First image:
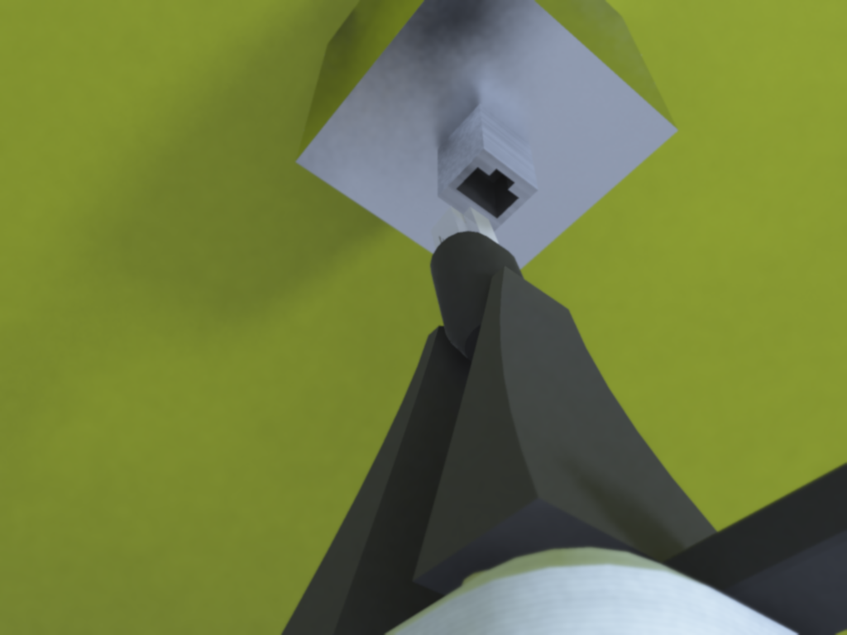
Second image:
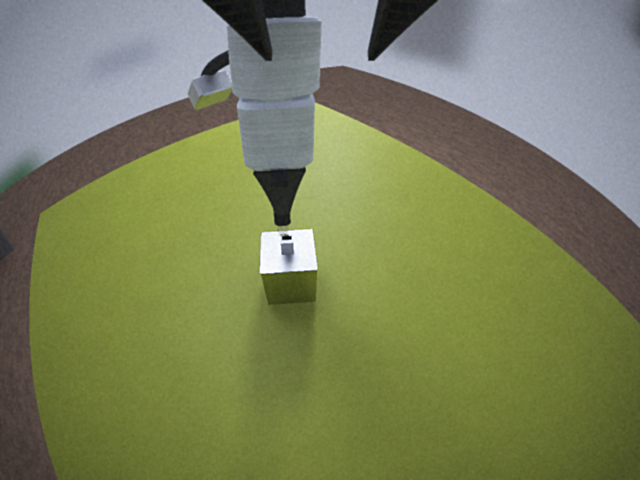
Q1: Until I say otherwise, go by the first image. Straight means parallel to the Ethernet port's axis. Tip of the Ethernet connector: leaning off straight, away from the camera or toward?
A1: Away
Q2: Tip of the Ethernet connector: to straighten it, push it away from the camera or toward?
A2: Toward
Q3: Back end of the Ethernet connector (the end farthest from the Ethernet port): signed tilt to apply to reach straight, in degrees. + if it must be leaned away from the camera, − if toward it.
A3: 7°
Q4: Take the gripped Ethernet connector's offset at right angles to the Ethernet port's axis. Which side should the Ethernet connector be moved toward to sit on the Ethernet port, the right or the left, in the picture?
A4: right
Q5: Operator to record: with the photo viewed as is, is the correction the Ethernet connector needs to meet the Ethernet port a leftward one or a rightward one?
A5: Rightward
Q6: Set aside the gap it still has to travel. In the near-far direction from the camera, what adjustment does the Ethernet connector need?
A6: Move it nearer the camera.
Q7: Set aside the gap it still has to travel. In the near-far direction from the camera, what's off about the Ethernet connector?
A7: It's too far from the camera.
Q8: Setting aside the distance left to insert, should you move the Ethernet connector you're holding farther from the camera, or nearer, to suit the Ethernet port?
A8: Nearer
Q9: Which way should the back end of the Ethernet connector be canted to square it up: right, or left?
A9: It should be canted left.
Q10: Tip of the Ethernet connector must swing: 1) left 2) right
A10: 2
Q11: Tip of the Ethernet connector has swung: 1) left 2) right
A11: 1
